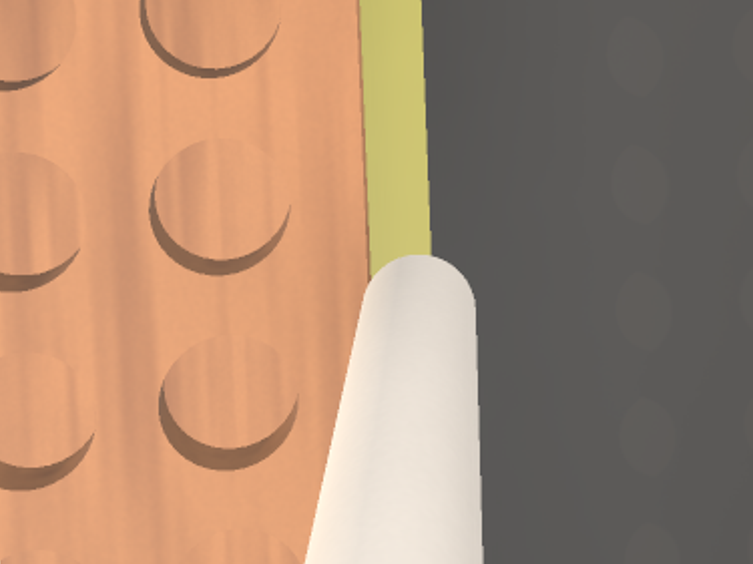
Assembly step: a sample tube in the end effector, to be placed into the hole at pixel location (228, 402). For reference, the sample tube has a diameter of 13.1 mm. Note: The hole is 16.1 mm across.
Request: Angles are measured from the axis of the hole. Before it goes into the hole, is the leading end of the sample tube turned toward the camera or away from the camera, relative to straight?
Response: away
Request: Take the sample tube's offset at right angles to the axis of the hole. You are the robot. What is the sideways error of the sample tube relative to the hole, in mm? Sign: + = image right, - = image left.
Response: +22 mm
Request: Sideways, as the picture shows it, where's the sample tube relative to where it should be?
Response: Too far right
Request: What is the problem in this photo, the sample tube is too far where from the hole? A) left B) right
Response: B
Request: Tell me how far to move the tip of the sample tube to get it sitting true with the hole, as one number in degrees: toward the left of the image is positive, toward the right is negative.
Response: 6°
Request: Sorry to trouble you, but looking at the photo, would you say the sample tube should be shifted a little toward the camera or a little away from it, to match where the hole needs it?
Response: away
